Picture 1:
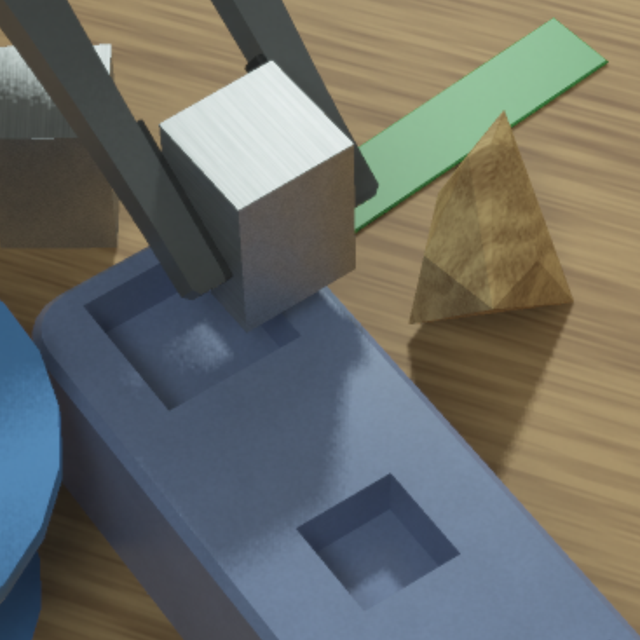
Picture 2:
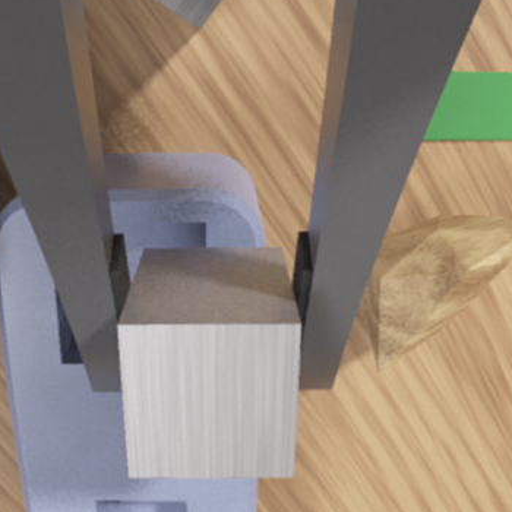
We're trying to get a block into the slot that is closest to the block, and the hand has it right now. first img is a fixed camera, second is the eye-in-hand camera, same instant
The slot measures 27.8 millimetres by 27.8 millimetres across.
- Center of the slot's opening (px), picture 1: (191, 320)
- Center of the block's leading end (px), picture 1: (262, 258)
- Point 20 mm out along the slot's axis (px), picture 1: (186, 252)
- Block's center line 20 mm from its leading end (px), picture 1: (258, 187)
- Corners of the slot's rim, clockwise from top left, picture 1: (82, 305), (212, 234), (301, 335), (169, 411)
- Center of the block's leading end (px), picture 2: (213, 311)
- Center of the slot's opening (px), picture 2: (130, 296)
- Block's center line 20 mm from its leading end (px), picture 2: (211, 360)
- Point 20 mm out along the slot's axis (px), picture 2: (117, 340)
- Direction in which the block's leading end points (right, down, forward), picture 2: [0.00, -0.47, 0.88]
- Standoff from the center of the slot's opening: 6.8 mm
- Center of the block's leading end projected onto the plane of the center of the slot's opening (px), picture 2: (213, 297)
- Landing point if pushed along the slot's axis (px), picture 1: (263, 281)
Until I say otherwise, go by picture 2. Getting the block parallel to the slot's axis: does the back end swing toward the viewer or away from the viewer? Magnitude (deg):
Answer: 1° away
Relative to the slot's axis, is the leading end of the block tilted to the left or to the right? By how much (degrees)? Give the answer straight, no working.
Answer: 1° right
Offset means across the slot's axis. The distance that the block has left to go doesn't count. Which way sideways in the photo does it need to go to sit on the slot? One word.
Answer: left
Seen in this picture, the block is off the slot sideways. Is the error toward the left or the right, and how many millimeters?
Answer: Toward the right, 15.1 mm
